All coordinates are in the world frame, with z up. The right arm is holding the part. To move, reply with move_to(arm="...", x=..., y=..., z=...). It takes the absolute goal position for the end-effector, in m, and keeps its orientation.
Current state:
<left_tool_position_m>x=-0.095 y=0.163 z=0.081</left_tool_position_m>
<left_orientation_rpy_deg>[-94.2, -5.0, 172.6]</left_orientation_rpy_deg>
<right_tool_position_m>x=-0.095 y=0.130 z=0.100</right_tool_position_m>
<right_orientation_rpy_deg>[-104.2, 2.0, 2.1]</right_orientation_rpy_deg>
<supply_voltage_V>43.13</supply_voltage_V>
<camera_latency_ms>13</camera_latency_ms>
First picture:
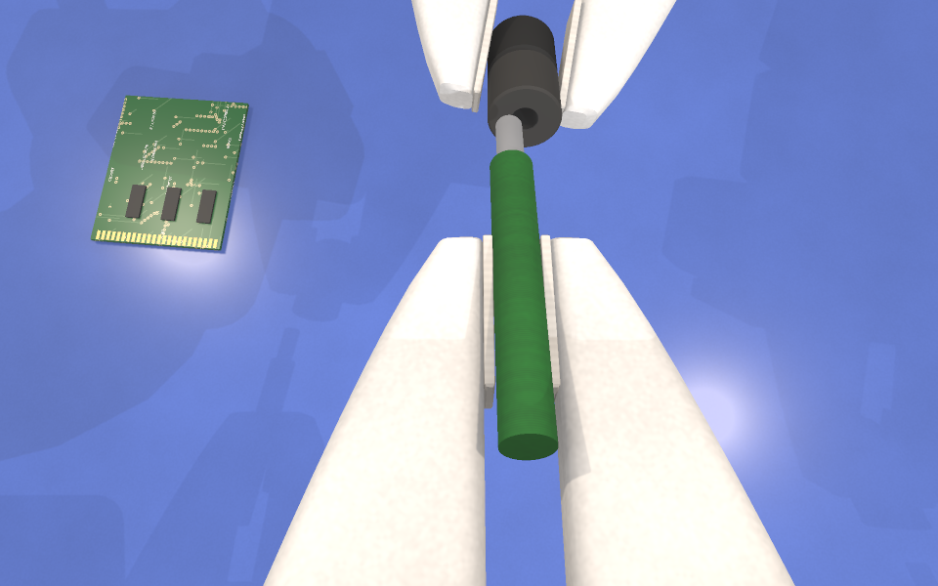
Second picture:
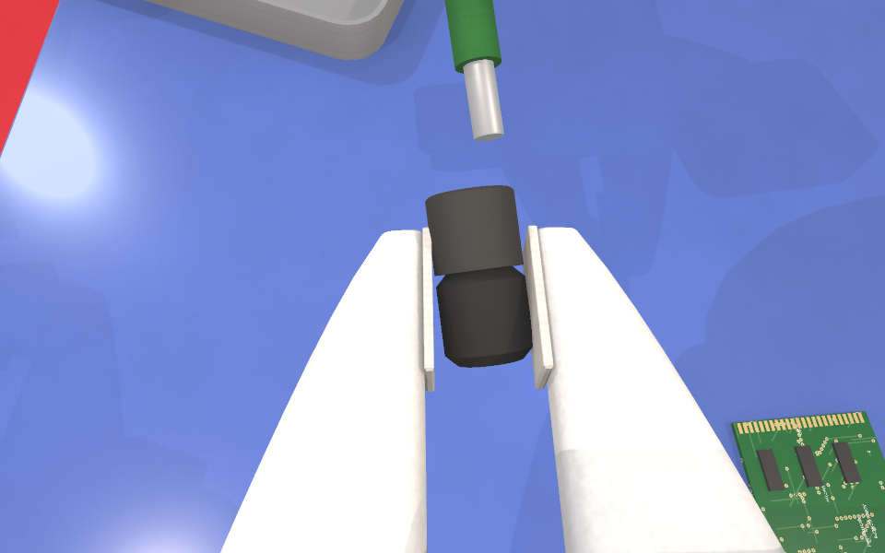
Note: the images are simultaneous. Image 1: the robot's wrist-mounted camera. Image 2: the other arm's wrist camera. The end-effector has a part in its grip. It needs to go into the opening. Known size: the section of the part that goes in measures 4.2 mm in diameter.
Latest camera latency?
13 ms
